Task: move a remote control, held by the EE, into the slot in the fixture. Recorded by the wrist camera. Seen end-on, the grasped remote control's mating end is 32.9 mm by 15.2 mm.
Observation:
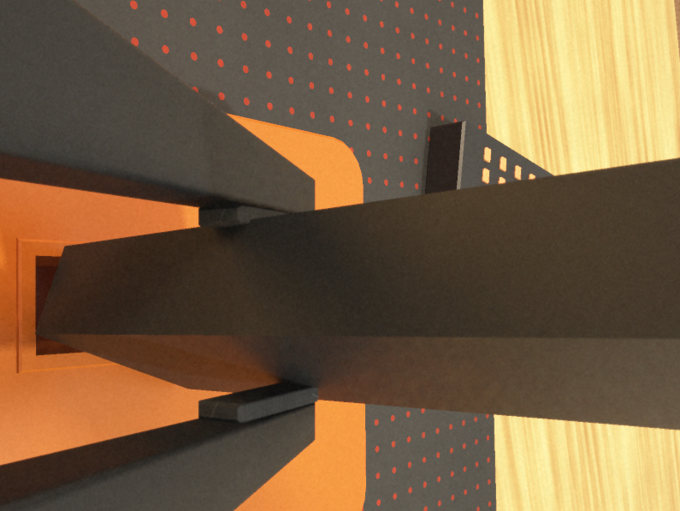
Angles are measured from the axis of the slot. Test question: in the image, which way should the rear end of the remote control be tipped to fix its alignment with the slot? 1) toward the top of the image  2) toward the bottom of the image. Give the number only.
2

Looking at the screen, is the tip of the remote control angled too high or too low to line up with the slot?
Too low

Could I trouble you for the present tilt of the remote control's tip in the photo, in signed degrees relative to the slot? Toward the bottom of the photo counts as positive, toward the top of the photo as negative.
+2°

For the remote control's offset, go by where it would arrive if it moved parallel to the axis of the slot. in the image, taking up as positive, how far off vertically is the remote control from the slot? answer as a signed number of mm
-3.3 mm

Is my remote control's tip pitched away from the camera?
No.

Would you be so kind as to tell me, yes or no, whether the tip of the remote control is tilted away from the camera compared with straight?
No

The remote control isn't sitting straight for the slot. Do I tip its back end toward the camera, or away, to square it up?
Toward

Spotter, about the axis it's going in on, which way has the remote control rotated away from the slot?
Clockwise

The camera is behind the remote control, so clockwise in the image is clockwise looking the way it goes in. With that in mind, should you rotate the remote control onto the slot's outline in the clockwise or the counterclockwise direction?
Rotate it in the counterclockwise direction.

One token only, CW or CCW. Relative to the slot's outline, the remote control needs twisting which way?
CCW

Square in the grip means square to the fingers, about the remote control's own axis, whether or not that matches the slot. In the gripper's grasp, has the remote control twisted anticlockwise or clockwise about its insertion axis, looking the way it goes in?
Clockwise

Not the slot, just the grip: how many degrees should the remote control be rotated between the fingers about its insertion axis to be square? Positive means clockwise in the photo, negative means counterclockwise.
-21°
